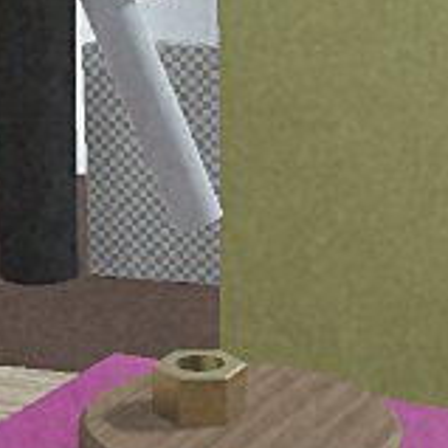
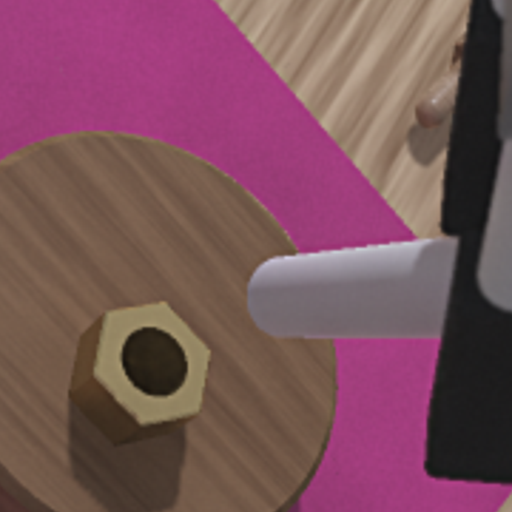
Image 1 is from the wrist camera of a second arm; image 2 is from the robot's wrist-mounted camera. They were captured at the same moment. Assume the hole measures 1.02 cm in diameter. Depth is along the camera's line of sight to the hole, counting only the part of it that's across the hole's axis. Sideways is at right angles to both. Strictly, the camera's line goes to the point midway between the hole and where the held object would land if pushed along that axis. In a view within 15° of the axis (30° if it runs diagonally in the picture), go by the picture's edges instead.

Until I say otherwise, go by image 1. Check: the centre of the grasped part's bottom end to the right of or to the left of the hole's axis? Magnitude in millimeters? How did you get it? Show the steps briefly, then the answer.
Leading end at (199, 221), hole at (199, 363)
Gap along the axis ≈ 30.0 mm
Pushed straight in, it lands at (199, 370)
Its miss has a component of 0.8 px to the left
Scale that way ≈ 5.0 px/mm
Offset = 0.8 / 5.0 = 0.2 mm
=> 0.2 mm left

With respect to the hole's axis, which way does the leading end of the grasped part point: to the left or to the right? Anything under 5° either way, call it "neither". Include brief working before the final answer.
Leading end at (199, 221)
30 mm back along its center line: (139, 77)
If it were straight, that would be at (196, 65)
The difference has a component of 57.0 px to the left
At about 5.36 px/mm, that's 57.0 / 5.36 = 10.6 mm
Its rear end leans asin(10.6 / 30) = 21° that way, so its leading end points to the right
=> Right

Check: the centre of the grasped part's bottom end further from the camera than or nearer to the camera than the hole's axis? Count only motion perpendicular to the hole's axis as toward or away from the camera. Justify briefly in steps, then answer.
Image 1: leading end at (199, 221), hole at (199, 363)
Image 2: leading end at (282, 297), hole at (154, 362)
Let g be the gap along the axis, d the offset away from image 1's camera, and s the offset to the right in image 1
s ≈ -0.2 mm
In image 1 it looks 26.9 mm out along the axis: 0.94 g + 0.33 d = 26.9
In image 2 it looks 3.8 mm across the axis (down is positive): -0.85 d - 0.52 s = 3.8
Solving: g = 30.1 mm, d = -4.3 mm
=> Nearer

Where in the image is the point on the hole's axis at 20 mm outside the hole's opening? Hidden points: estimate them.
(200, 266)

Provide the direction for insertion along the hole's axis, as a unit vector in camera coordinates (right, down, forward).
[0.06, 0.94, 0.34]

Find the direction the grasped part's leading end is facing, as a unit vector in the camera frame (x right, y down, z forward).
[0.41, 0.87, 0.27]

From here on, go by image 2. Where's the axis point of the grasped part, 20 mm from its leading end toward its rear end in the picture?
(353, 293)

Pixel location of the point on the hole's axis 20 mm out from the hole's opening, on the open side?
(217, 311)

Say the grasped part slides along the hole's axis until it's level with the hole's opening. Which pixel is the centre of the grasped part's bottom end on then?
(181, 375)

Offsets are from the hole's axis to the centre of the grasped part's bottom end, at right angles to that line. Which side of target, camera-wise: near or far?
Far.

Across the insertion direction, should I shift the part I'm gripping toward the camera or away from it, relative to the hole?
I should shift it toward the camera.
